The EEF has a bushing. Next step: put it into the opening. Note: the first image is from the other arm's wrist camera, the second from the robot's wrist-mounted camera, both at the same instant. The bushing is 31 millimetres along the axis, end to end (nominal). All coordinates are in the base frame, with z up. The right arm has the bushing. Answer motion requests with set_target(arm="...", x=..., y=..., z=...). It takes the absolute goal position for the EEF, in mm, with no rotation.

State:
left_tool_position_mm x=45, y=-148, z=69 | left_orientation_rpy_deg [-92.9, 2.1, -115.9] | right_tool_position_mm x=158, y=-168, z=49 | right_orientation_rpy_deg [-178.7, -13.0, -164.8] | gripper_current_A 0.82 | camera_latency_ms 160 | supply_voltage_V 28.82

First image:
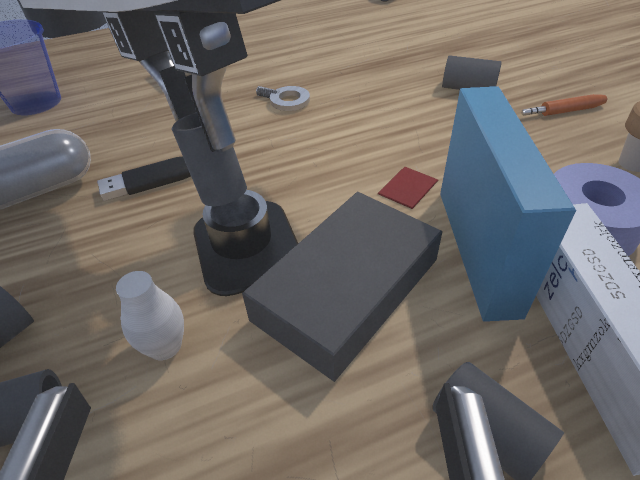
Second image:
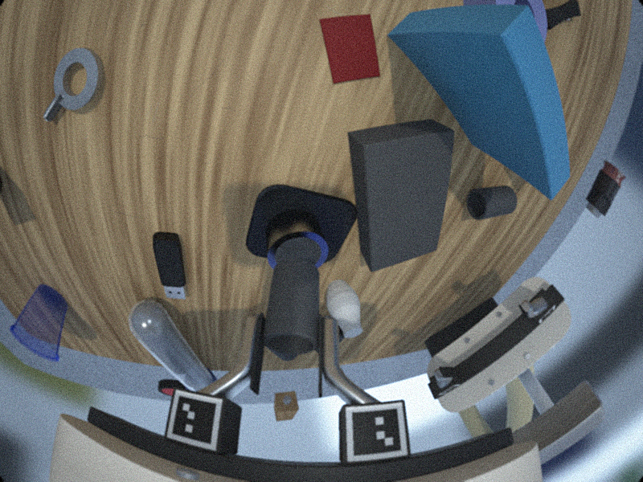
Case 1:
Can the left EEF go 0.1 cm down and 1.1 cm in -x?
set_target(arm="left", x=34, y=-148, z=68)
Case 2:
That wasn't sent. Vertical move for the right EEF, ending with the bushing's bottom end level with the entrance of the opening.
set_target(arm="right", x=158, y=-168, z=41)
